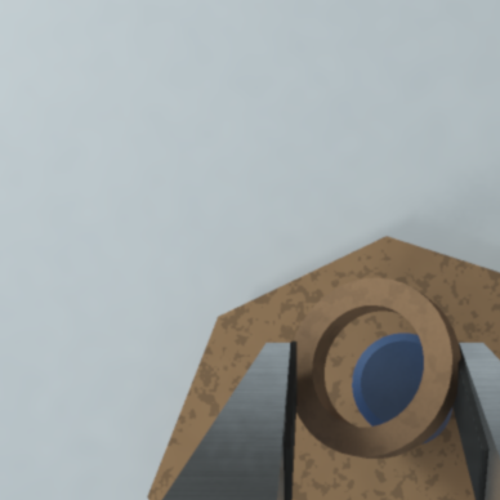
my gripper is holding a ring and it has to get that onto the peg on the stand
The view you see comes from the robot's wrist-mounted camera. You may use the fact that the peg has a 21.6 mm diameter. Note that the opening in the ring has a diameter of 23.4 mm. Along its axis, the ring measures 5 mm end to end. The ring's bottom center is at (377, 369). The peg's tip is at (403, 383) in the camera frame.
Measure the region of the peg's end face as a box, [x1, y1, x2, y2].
[360, 341, 446, 426]
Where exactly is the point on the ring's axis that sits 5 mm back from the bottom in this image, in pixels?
(367, 365)
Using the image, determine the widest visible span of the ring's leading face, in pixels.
176
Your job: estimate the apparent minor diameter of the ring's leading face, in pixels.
158
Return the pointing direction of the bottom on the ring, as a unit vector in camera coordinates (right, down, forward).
[0.47, 0.26, 0.85]
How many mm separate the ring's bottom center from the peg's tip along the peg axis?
Can't tell exactly from nearly end-on: roughly 4 to 24 mm. A side view would settle it.
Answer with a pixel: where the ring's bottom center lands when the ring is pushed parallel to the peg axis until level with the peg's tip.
(381, 377)
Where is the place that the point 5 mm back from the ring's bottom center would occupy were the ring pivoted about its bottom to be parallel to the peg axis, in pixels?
(376, 366)
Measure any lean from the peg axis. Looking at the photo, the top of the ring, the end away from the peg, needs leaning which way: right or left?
right
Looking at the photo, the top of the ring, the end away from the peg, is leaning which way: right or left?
left
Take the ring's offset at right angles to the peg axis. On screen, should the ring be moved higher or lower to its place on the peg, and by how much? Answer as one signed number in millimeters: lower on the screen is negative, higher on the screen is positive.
-1 mm
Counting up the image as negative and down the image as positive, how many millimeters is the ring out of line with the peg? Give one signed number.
-1 mm
